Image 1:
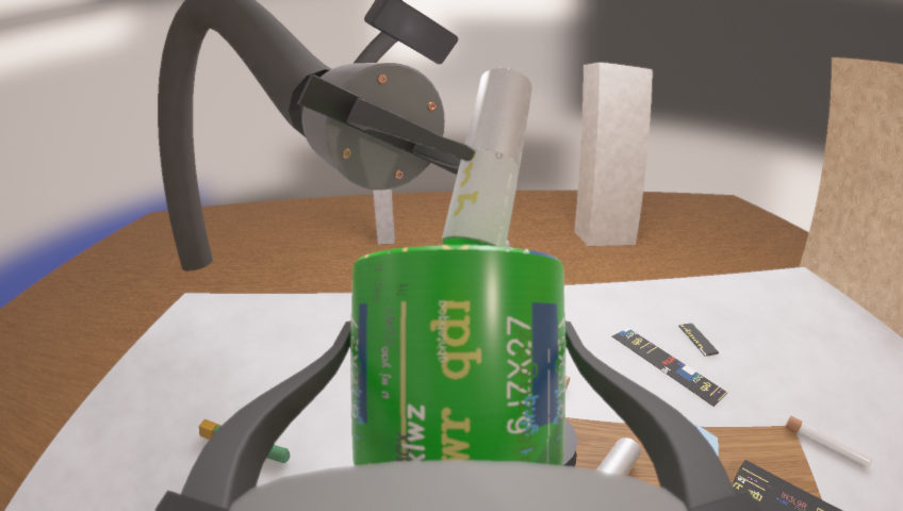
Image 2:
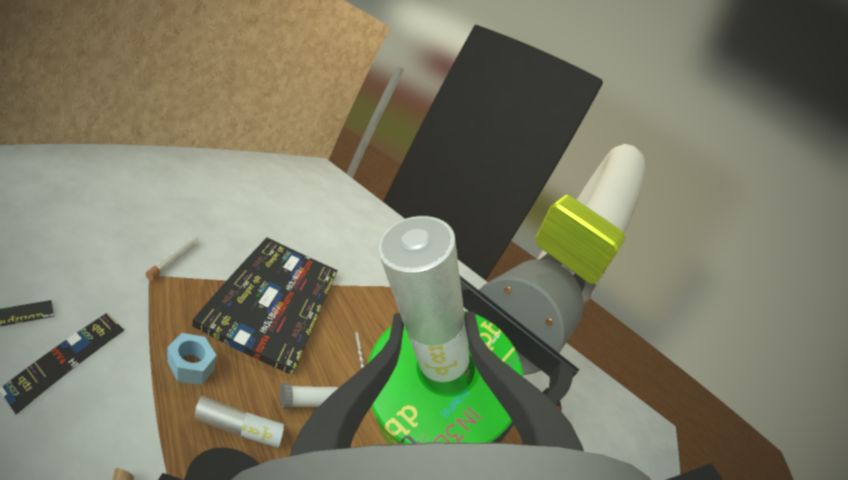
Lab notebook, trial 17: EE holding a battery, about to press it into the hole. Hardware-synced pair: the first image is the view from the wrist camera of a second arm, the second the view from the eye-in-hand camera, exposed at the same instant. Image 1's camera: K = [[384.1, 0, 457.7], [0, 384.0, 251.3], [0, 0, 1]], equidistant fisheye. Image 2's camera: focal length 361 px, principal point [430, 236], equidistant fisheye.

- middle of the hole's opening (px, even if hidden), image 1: [464, 265]
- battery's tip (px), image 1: [472, 248]
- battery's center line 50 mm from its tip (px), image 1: [498, 123]
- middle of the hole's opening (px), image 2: [448, 366]
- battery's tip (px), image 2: [444, 359]
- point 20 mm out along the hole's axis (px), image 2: [454, 349]
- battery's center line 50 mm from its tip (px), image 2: [426, 287]
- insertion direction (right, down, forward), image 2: [-0.06, 0.65, 0.76]
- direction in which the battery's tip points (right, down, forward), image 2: [0.14, 0.72, 0.69]
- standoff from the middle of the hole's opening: 5.6 mm
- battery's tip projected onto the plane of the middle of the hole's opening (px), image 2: [442, 364]
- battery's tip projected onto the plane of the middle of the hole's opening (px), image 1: [472, 265]
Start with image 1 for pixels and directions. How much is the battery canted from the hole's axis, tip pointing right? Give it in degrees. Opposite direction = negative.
-12
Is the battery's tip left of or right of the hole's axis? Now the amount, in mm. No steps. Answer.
right, 2.6 mm
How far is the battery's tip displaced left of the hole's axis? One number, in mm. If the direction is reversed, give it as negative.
-2.6
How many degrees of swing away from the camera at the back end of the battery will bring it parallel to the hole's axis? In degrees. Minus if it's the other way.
-4
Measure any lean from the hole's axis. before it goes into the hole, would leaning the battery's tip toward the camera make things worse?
yes
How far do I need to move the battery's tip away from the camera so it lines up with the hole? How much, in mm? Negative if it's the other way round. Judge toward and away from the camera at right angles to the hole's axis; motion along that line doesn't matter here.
-0.9
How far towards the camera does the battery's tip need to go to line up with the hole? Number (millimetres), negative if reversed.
0.9
